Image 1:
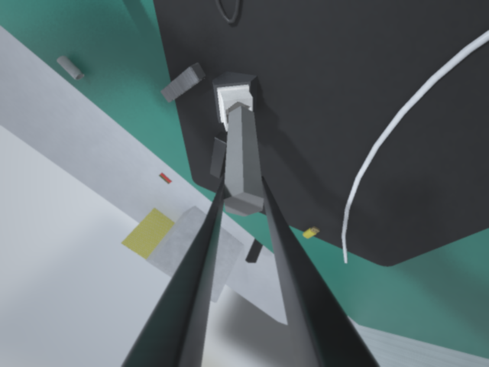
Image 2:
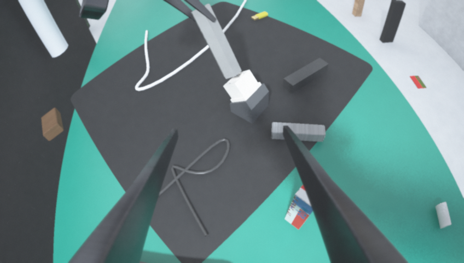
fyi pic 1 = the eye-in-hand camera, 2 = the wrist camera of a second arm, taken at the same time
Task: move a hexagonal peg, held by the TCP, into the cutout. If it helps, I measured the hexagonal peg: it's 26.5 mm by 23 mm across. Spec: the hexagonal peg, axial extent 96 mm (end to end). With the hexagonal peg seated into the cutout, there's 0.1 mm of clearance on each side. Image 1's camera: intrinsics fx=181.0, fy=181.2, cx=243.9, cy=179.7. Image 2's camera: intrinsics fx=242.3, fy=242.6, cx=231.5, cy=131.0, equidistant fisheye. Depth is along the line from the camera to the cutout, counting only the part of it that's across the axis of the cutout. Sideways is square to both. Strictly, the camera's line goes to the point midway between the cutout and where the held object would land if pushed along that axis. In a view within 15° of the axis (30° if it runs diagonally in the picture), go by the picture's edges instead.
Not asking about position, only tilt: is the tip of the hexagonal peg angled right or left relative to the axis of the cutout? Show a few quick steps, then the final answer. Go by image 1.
Tip at (241, 119)
50 mm back along its center line: (242, 154)
If it were straight, that would be at (255, 151)
The difference has a component of 12.8 px left
At about 1.32 px/mm, that's 12.8 / 1.32 = 9.7 mm
Its back end leans asin(9.7 / 50) = 11° that way, so its tip points right
=> right
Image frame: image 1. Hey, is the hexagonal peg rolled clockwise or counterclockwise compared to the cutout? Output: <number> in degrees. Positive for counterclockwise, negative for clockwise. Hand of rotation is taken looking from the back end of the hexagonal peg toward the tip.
0
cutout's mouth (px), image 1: (238, 115)
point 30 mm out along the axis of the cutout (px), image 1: (245, 132)
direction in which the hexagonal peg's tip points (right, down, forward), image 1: [-0.03, -0.76, 0.65]
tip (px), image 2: (232, 73)
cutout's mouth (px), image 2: (236, 77)
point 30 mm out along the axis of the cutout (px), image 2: (223, 59)
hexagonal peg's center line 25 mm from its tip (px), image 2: (224, 57)
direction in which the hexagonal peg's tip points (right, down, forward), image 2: [0.41, 0.74, 0.54]
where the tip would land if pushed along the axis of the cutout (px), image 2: (235, 78)
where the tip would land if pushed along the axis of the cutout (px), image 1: (239, 115)
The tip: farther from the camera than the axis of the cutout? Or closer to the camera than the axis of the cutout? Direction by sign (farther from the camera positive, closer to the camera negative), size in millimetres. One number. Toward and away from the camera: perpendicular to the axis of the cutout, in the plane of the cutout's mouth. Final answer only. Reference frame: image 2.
1.0
